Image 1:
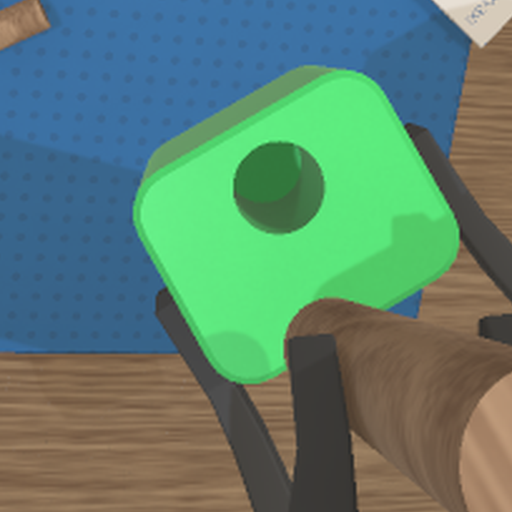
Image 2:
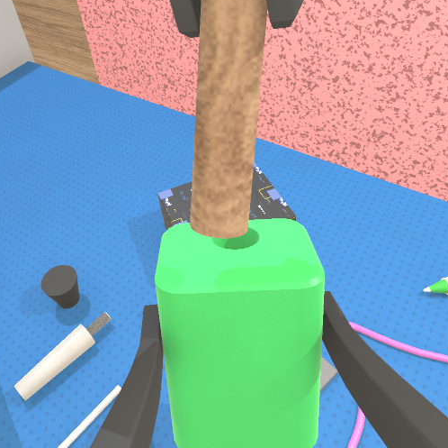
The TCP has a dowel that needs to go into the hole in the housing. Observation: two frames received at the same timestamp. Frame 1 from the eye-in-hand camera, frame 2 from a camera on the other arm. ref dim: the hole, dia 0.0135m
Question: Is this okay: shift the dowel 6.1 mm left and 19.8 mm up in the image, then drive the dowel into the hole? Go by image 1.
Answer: No. Swing the dowel's back end 3° left and 8° down in the image, pivoting on its leading end. Then make that move, and guide it straight in.
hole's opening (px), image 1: [278, 187]
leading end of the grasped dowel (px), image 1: [331, 348]
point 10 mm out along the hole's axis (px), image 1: [284, 195]
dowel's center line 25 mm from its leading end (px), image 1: [367, 366]
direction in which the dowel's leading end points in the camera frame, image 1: [-0.12, 0.22, 0.97]
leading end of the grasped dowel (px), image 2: [218, 226]
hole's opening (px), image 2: [235, 236]
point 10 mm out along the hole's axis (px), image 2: [233, 204]
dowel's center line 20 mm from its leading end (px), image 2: [224, 139]
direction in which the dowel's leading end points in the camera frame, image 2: [-0.04, 0.96, 0.28]
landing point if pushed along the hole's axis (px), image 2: [221, 279]
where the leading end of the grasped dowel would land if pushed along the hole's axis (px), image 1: [320, 324]
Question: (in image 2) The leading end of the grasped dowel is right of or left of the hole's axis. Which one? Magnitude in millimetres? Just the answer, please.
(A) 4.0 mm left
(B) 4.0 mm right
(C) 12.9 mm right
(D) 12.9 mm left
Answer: A
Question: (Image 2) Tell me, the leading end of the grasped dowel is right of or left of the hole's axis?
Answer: left
